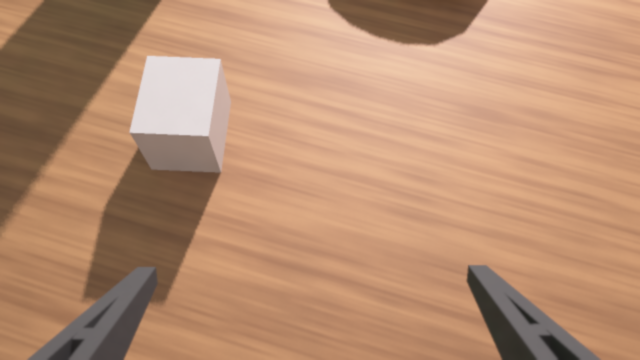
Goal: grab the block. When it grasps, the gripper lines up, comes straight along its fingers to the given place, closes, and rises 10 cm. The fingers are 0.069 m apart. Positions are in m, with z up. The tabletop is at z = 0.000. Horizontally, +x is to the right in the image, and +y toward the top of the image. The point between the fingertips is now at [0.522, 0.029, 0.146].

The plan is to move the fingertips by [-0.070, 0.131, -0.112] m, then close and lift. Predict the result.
It's held firmly, and lifts cleanly.
